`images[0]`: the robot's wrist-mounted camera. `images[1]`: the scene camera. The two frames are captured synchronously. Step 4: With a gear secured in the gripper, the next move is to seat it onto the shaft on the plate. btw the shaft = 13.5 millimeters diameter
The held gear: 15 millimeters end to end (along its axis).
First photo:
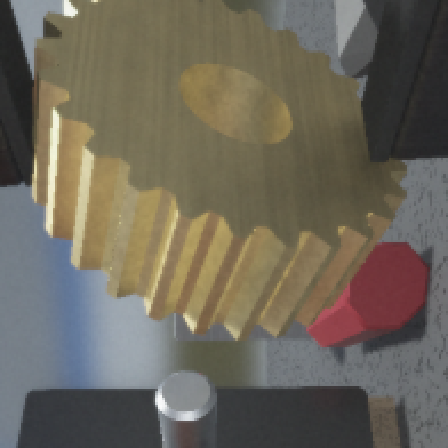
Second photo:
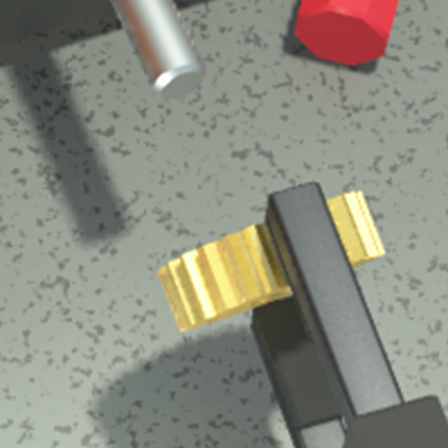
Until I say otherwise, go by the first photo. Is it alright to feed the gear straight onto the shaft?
No. Tilt the gear's tail end 19° left, pivoting on its leading end. Shift the gear 4.3 mm left and 2.5 mm towards the camera. Then slide it straight on.
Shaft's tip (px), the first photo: [185, 391]
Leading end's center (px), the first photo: [200, 209]
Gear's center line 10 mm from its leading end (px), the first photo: [223, 141]
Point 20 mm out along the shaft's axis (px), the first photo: [180, 324]
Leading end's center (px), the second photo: [258, 232]
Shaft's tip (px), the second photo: [181, 85]
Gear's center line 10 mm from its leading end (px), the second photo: [274, 273]
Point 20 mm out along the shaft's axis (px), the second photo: [214, 154]
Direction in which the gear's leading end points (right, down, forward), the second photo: [-0.35, -0.93, 0.07]
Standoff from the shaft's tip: 40.5 mm
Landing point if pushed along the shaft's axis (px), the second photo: [191, 91]
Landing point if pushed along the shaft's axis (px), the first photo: [205, 381]
